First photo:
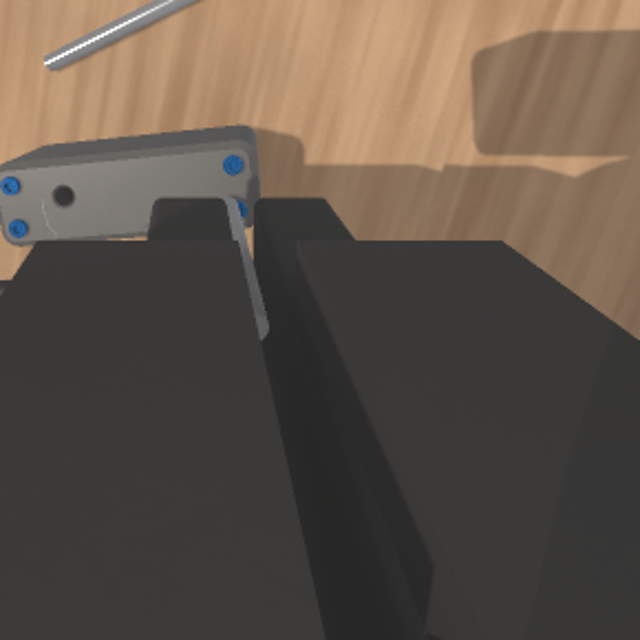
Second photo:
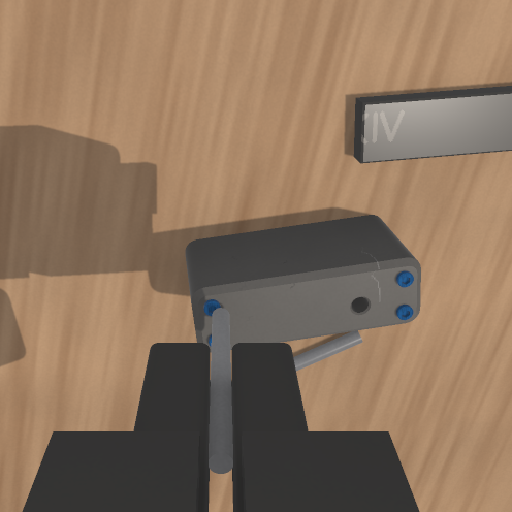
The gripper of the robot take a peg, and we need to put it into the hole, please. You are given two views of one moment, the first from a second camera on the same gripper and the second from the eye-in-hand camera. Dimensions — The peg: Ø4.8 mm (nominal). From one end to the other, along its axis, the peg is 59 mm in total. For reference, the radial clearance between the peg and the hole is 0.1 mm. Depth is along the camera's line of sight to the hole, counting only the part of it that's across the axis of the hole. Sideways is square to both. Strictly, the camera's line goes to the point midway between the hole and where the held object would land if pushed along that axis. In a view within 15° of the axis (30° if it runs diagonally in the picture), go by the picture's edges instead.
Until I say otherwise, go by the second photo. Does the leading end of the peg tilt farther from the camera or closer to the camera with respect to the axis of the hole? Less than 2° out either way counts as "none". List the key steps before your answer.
Leading end at [220, 315]
50 mm back along its center line: [220, 433]
If it were straight, that would be at [246, 444]
The difference has a component of 18.4 px closer to the camera
At about 3.98 px/mm, that's 18.4 / 3.98 = 4.6 mm
Its tail end leans asin(4.6 / 50) = 5° that way, so its leading end points farther from the camera
Answer: farther
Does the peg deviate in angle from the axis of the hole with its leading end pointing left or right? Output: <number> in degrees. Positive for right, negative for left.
4
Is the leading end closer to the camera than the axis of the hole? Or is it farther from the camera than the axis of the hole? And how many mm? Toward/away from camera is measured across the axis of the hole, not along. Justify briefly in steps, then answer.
The second photo: leading end at [220, 315], hole at [360, 305]
The first photo: leading end at [227, 206], hole at [63, 196]
Let g be the gap along the axis, d the offset away from the second photo's camera, and s the offset to the right in the second photo
s ≈ -36.7 mm
In the second photo it looks -16.0 mm out along the axis: 0.57 g + 0.81 d + 0.14 s = -16.0
In the first photo it looks 24.3 mm across the axis (down is positive): -0.97 d - 0.26 s = 24.3
Solving: g = 2.6 mm, d = -15.2 mm
Answer: 15.2 mm closer
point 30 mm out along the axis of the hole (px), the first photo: [18, 230]
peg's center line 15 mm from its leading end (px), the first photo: [232, 227]
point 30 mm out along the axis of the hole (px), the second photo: [398, 368]
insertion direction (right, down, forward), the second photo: [-0.10, -0.40, 0.91]
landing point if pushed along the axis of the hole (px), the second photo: [219, 310]
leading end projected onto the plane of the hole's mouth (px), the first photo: [228, 204]
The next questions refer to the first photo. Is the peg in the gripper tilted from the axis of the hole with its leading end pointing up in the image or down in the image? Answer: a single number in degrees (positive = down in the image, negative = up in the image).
-3
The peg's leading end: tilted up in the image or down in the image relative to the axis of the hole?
up
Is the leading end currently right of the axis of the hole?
yes
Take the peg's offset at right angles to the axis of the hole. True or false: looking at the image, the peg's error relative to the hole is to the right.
True
